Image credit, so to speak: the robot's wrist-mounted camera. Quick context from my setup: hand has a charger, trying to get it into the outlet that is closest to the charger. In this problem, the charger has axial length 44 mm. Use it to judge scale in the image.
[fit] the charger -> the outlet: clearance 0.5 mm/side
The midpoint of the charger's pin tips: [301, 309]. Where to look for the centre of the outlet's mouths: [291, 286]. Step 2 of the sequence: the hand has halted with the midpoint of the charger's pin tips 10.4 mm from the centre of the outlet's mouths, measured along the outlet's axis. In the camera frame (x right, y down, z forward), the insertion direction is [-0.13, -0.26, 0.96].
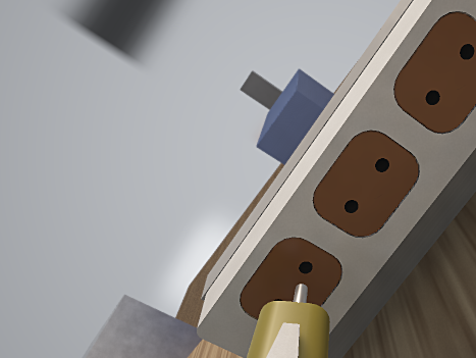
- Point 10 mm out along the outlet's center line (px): [293, 303]
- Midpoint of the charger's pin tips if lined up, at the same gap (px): [293, 303]
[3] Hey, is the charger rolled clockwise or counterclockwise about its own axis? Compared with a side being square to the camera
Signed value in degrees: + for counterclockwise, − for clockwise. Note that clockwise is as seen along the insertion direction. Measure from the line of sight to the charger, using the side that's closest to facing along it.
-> 6
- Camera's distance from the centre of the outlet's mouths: 15.0 cm
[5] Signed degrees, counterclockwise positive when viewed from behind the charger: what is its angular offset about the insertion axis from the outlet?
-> +33
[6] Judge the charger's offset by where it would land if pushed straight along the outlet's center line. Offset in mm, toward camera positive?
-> -2.9 mm
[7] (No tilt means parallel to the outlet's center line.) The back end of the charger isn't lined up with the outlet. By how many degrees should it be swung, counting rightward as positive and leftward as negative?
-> +12°
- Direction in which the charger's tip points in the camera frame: [0.08, -0.33, 0.94]
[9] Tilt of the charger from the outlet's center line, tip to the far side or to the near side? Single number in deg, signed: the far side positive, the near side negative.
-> -3
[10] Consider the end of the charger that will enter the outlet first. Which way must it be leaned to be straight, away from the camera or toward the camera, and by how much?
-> Away from the camera, 3°
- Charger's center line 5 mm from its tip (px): [299, 320]
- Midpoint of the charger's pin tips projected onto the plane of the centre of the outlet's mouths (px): [298, 291]
